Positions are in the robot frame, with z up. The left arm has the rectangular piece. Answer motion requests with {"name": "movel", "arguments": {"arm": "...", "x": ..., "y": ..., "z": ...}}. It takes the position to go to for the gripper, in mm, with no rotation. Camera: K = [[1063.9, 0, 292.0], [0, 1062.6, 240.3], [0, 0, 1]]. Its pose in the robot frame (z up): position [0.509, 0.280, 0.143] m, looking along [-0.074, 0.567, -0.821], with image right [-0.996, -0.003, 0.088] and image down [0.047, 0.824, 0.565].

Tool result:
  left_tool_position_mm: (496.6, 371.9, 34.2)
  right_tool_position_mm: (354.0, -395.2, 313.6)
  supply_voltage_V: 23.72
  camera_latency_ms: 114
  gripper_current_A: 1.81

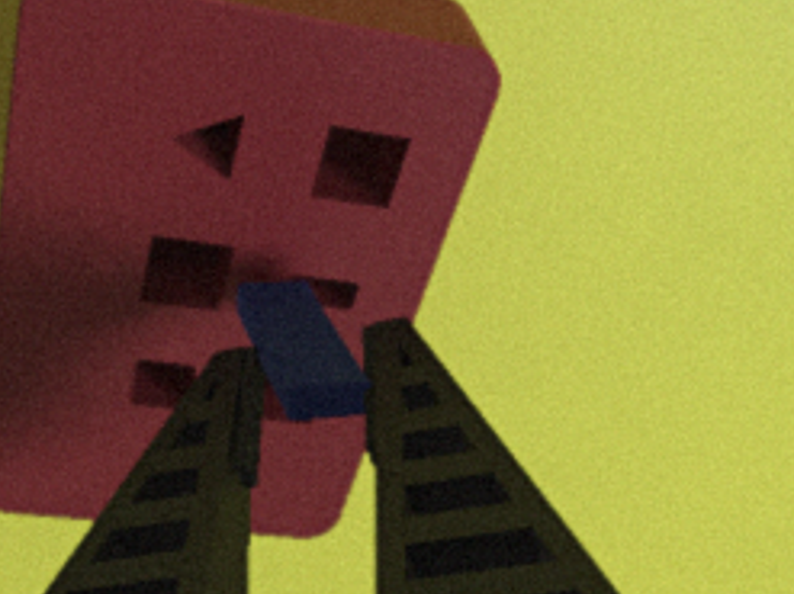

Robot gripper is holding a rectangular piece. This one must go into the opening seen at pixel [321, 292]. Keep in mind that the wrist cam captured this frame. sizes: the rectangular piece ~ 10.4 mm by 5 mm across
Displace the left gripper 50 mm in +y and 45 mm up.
{"name": "movel", "arguments": {"arm": "left", "x": 496.6, "y": 421.9, "z": 79.2}}
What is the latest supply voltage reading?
23.72 V
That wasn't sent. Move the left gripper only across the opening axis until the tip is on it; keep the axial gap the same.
{"name": "movel", "arguments": {"arm": "left", "x": 489.0, "y": 373.2, "z": 34.2}}
